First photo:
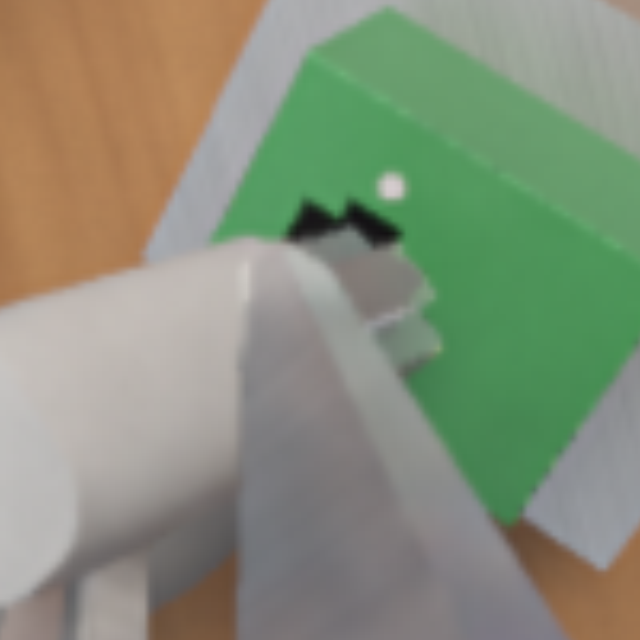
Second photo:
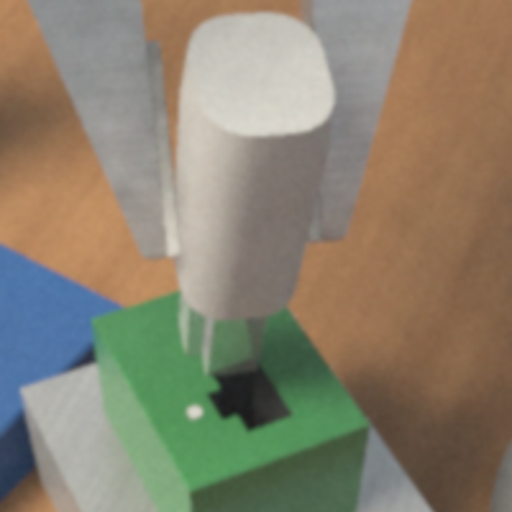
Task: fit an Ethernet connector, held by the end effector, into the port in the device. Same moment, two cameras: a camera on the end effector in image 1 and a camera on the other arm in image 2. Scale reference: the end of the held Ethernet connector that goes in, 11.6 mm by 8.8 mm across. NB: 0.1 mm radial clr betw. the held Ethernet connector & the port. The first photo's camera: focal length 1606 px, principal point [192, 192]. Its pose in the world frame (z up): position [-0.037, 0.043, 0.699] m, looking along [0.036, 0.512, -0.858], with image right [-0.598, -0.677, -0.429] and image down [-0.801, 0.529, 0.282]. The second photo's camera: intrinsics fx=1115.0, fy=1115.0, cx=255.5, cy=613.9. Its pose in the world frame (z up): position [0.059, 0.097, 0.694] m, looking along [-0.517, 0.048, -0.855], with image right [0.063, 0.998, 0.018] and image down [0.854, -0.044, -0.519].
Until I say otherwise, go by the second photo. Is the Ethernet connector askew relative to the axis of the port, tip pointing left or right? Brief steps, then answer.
Tip at [223, 336]
30 mm back along its center line: [246, 177]
If it were straight, that would be at [221, 134]
The difference has a component of 25.2 px right
At about 9.29 px/mm, that's 25.2 / 9.29 = 2.7 mm
Its back end leans asin(2.7 / 30) = 5° that way, so its tip points left
Answer: left

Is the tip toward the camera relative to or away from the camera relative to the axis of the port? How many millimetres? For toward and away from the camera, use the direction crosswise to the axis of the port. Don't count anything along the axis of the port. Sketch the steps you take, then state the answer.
The second photo: tip at [223, 336], port at [251, 393]
The first photo: tip at [373, 309], port at [346, 267]
Let g be the gap along the axis, d the offset away from the second photo's camera, and s the offset to the right in the second photo
s ≈ -3.8 mm
In the second photo it looks 7.3 mm out along the axis: 0.68 g + 0.74 d + 0.01 s = 7.3
In the first photo it looks 3.8 mm across the axis (down is positive): 0.98 d - 0.18 s = 3.8
Solving: g = 7.3 mm, d = 3.2 mm
Answer: away, 3.2 mm

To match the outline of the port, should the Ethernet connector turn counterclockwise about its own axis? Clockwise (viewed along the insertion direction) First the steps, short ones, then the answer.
Across its tip, its midline runs from [190, 339] to [255, 332]
Matched to the port, that would run from [192, 346] to [253, 326]
So it's rolled about 14° clockwise
Answer: yes

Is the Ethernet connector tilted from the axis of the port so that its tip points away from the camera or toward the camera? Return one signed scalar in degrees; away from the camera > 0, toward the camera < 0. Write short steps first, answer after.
Tip at [223, 336]
30 mm back along its center line: [246, 177]
If it were straight, that would be at [221, 134]
The difference has a component of 36.9 px toward the camera
At about 5.96 px/mm, that's 36.9 / 5.96 = 6.2 mm
Its back end leans asin(6.2 / 30) = 12° that way, so its tip points away from the camera
Answer: 12

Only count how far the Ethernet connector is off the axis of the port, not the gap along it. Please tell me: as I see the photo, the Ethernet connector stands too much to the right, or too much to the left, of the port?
Too much to the left
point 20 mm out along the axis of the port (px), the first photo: [251, 356]
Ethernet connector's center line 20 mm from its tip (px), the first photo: [224, 369]
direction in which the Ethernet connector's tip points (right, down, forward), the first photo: [0.60, -0.15, 0.79]
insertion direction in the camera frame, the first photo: [0.43, -0.28, 0.86]
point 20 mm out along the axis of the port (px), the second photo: [253, 279]
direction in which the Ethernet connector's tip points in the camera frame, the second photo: [-0.11, 0.33, 0.94]
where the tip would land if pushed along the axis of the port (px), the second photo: [223, 376]
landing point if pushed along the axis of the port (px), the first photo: [404, 278]

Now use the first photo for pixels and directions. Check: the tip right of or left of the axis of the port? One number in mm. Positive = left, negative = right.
-5.0
